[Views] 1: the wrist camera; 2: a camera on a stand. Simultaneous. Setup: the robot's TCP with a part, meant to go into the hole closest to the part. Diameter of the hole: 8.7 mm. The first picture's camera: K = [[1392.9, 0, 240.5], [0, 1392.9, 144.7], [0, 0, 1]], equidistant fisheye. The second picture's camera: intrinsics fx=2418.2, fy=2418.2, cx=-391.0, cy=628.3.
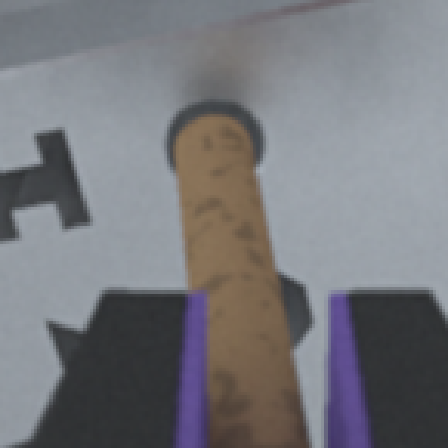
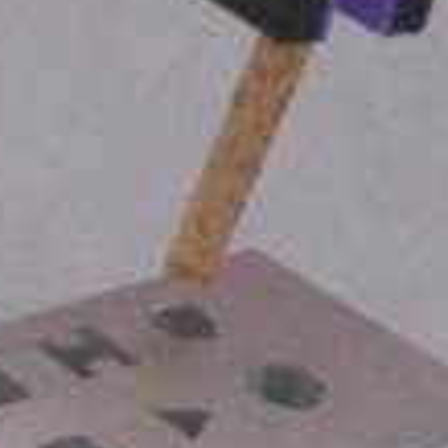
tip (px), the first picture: [213, 148]
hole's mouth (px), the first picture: [214, 147]
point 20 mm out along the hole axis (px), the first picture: [209, 249]
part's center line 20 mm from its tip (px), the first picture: [232, 280]
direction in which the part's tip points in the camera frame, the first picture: [-0.09, -0.47, 0.88]
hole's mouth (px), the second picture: [186, 321]
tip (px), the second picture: [187, 274]
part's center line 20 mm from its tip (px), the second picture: [245, 135]
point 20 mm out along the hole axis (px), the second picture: [223, 177]
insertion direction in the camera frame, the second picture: [-0.08, 0.79, 0.61]
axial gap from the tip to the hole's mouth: 6 mm
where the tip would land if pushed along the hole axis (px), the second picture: [177, 312]
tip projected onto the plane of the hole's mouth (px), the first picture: [214, 123]

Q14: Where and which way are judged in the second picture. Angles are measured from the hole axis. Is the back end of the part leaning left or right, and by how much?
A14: Right, 8°

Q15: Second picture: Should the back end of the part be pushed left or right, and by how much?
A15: Left, 8°

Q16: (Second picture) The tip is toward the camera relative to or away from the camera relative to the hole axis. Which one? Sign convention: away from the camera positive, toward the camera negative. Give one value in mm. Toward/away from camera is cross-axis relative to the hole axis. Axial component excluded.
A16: 2

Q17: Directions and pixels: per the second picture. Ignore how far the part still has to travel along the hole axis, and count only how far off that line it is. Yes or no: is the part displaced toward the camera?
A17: No

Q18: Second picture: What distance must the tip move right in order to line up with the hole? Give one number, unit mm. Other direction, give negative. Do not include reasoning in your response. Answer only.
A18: 1

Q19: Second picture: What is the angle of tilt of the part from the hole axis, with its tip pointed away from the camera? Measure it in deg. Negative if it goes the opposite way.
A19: 1

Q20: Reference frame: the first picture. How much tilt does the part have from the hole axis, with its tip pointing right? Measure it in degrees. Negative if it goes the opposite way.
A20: -5

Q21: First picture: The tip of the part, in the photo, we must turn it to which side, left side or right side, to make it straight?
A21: right
